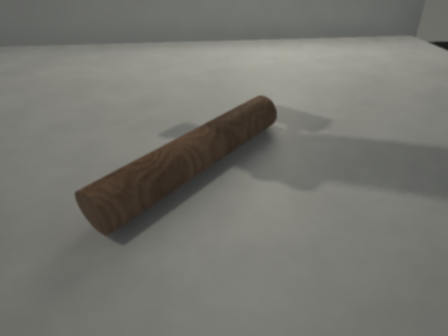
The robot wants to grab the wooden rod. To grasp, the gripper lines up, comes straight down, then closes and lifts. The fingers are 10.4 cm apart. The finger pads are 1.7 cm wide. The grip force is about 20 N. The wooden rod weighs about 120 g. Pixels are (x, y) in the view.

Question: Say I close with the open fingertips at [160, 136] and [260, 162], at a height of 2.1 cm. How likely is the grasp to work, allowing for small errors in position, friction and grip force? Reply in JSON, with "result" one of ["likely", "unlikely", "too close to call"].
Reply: {"result": "too close to call"}
